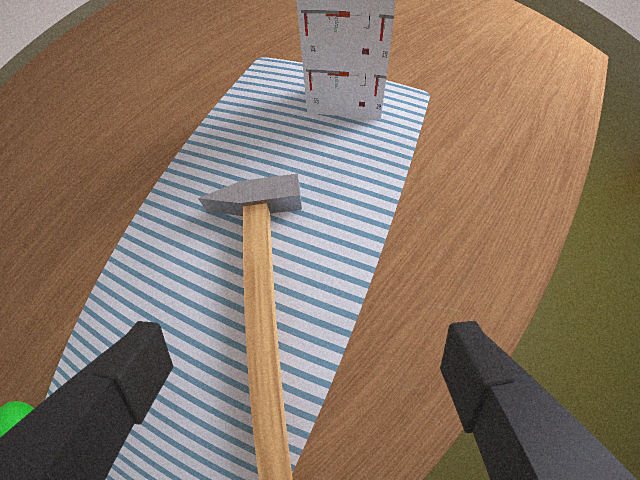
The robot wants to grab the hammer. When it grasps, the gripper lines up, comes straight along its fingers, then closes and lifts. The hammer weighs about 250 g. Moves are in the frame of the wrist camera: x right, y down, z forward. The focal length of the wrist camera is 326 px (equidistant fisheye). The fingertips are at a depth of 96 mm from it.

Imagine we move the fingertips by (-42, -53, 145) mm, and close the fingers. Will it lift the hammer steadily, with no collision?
Yes

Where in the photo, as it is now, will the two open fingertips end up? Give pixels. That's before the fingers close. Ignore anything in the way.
(200, 218) and (315, 215)

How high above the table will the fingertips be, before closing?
13 mm

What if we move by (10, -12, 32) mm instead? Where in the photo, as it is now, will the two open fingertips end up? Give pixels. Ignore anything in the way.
(219, 297) and (439, 293)

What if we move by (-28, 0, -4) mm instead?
(96, 340) and (358, 357)

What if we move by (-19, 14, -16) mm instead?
(102, 393) and (393, 416)

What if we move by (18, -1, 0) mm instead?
(216, 347) and (492, 339)

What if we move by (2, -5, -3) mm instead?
(168, 335) and (454, 334)

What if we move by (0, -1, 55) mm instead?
(215, 310) and (402, 309)

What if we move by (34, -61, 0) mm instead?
(264, 158) and (531, 162)

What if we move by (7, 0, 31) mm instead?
(214, 325) and (433, 323)
